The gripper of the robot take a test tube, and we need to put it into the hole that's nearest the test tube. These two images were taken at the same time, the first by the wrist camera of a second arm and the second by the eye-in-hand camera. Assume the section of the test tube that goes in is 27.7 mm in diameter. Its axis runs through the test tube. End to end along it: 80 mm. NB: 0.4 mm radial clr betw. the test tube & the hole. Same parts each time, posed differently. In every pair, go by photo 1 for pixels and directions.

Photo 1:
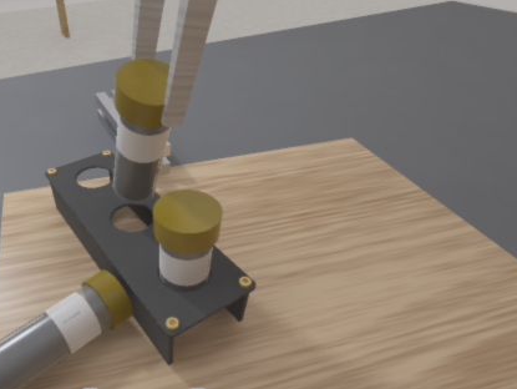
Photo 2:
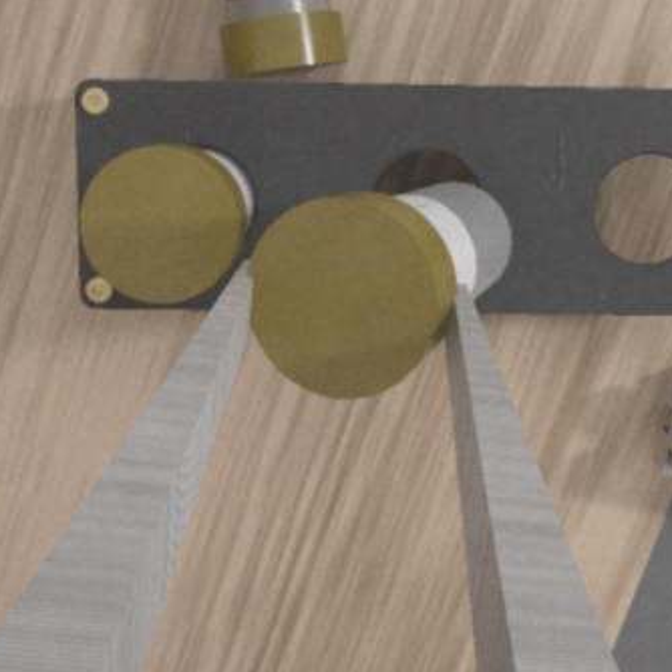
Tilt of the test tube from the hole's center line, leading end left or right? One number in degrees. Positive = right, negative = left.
-8
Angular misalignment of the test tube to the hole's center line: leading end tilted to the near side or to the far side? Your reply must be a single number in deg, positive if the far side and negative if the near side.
17
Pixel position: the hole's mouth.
(132, 216)

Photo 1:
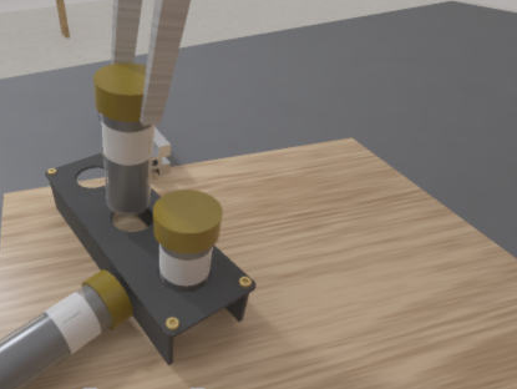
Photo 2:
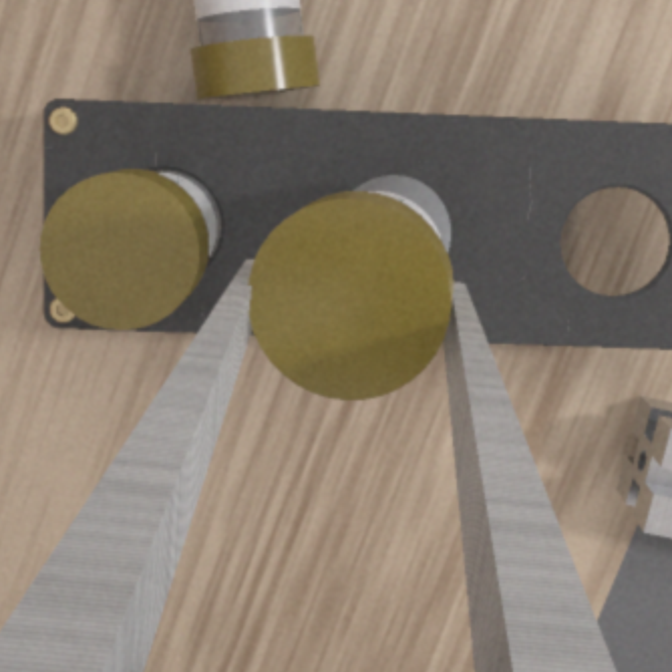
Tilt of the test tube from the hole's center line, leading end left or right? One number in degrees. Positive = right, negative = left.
-4
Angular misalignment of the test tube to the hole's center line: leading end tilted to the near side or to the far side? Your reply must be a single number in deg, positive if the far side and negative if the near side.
6
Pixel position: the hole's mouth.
(132, 216)
